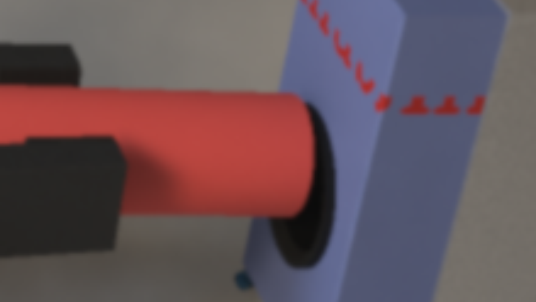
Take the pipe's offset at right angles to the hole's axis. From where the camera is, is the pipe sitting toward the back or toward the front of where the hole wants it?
front

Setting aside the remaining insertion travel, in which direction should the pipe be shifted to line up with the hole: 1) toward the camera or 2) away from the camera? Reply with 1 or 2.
2

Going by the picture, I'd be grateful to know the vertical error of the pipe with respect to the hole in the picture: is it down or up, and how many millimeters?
Up, 6 mm

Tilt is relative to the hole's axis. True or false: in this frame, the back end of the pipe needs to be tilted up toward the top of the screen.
False
